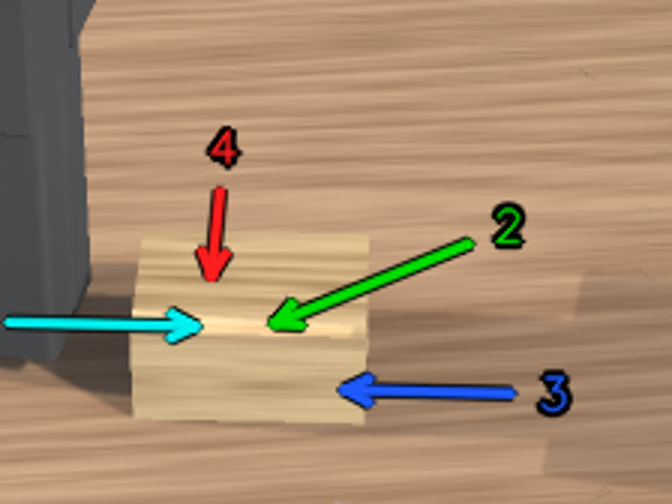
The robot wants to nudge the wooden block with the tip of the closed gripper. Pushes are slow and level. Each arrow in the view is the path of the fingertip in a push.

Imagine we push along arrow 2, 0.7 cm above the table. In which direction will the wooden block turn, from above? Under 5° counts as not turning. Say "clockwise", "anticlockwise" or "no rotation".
no rotation
